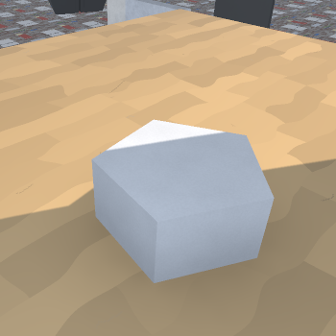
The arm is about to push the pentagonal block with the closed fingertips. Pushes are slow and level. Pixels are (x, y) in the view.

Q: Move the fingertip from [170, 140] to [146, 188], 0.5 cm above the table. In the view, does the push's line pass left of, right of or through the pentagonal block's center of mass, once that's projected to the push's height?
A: Left of it

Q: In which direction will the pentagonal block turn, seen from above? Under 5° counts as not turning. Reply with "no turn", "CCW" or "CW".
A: CCW
